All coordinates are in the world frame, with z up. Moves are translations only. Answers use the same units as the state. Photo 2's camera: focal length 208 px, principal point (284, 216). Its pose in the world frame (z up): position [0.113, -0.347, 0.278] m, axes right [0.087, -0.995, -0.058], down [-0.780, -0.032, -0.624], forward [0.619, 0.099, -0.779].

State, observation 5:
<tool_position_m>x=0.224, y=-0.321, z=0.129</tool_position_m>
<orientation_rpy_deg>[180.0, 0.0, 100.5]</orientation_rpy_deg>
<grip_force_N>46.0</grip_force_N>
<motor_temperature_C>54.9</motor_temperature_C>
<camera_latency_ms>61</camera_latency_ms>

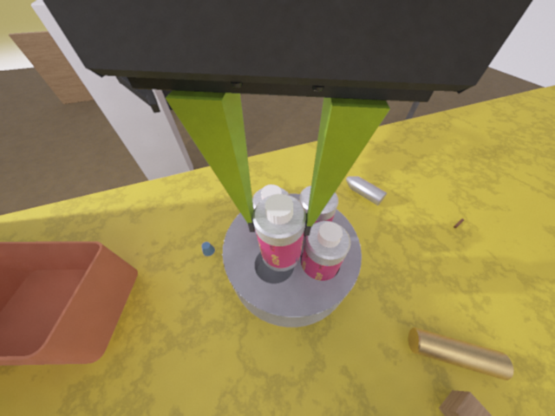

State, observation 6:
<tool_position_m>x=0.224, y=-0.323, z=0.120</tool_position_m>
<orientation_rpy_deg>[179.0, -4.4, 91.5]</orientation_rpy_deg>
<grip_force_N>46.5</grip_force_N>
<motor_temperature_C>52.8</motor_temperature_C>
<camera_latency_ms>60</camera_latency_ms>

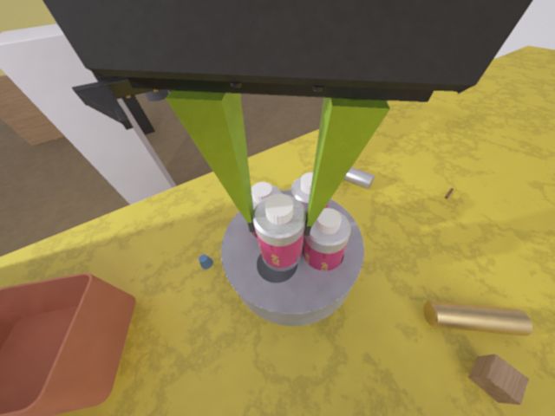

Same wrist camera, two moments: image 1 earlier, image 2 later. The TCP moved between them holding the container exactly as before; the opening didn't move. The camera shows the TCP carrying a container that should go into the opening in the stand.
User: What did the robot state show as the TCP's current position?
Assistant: x=0.224, y=-0.323, z=0.120

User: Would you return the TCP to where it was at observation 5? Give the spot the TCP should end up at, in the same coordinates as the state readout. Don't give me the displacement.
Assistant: x=0.224, y=-0.321, z=0.129
